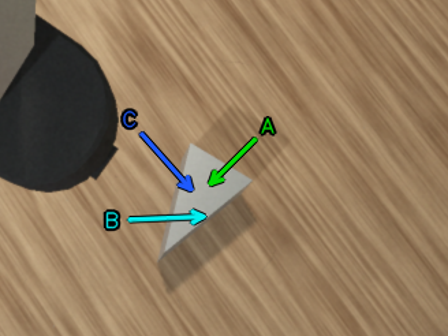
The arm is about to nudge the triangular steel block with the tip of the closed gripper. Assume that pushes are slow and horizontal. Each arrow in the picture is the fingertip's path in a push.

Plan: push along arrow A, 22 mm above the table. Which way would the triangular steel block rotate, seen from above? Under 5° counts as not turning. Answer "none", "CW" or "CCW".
none
